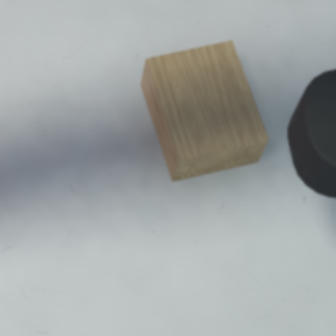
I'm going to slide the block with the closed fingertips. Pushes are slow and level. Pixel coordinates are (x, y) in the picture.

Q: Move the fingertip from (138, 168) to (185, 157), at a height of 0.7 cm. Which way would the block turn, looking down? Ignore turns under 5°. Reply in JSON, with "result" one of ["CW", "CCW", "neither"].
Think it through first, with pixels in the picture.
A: In the picture, it goes mostly right.
The center of mass is at (202, 110). Projected to the push's height, it's at (200, 117).
The push's line passes below the center of mass.
Pushing right, below the center of mass, turns it counterclockwise.
Answer: {"result": "CCW"}
